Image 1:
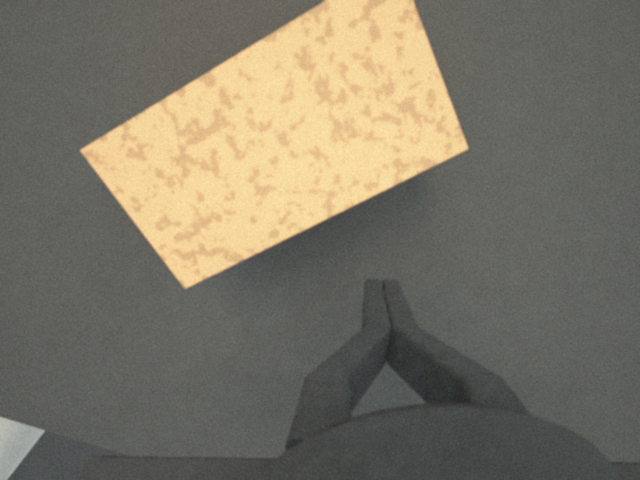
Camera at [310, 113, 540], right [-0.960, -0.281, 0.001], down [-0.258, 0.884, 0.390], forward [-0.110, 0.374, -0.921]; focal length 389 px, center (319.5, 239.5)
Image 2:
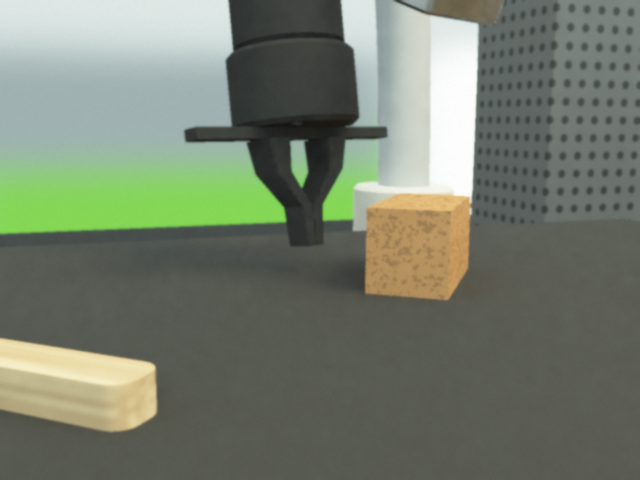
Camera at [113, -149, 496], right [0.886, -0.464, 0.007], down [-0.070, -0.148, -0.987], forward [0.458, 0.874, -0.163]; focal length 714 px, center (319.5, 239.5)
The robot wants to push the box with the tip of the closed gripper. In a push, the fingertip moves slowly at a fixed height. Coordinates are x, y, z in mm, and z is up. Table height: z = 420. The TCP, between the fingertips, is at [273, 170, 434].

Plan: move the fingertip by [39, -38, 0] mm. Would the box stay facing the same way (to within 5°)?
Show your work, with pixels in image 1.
The push goes from [379, 298] to [291, 148].
In image 1, it goes mostly up.
The center of mass is at [282, 135].
The push's line passes through the center of mass.
Pushing up, through the center of mass, slides it with almost no turn.
Answer: Yes.
